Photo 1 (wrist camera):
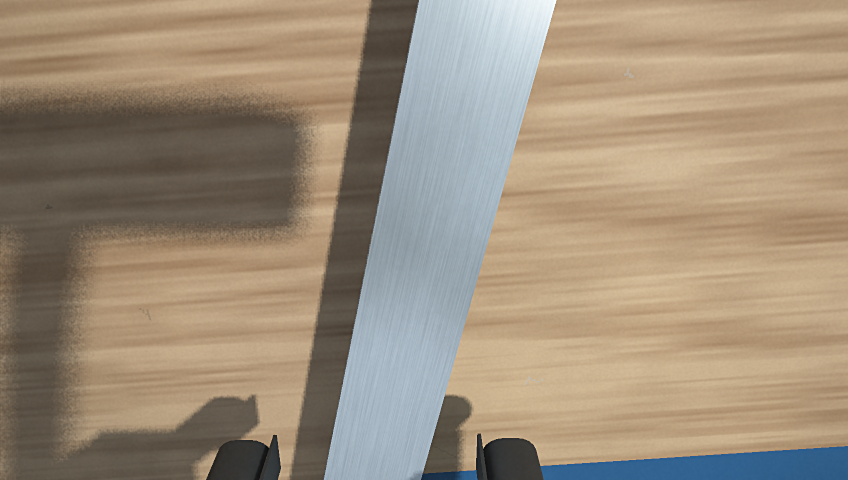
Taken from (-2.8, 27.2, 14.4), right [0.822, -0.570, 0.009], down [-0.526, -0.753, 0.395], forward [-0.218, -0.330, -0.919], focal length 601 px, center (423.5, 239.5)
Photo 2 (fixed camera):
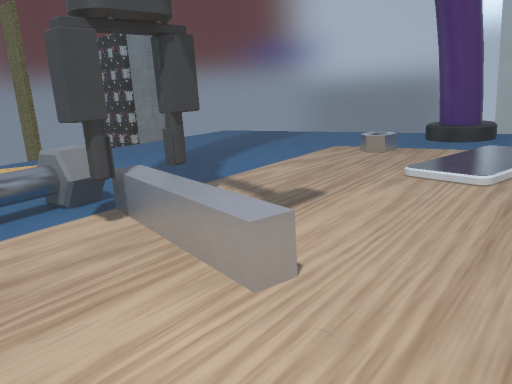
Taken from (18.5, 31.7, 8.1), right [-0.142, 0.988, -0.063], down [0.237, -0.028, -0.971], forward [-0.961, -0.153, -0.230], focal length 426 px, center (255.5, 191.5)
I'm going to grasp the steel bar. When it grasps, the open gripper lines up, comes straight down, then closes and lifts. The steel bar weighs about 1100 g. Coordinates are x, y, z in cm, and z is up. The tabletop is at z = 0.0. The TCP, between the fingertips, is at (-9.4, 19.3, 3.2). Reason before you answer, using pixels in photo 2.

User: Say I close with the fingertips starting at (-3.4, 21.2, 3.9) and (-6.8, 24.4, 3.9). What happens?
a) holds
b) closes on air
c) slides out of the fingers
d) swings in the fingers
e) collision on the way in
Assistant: Open fingertips: (128, 177) and (201, 164)
Their height above the table: 3.9 cm
Way in: clear.
Between the pads: nothing. They close 0.8 cm short of it.
Answer: b
